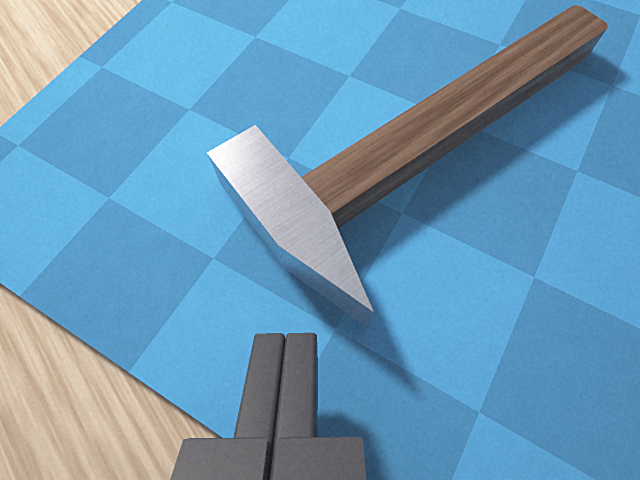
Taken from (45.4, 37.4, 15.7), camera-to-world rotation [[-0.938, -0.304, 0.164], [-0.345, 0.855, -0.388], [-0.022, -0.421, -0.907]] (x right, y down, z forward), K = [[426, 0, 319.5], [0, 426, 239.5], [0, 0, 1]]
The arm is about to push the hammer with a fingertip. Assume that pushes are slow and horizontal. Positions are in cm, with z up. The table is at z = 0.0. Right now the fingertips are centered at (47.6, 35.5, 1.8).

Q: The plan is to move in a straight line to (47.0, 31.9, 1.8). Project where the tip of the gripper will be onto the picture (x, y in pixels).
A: (339, 258)

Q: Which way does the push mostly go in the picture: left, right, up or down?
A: up

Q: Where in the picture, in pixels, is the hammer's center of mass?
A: (306, 201)

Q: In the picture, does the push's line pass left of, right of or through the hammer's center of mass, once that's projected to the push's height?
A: Right of it

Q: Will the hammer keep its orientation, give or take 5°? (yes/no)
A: no
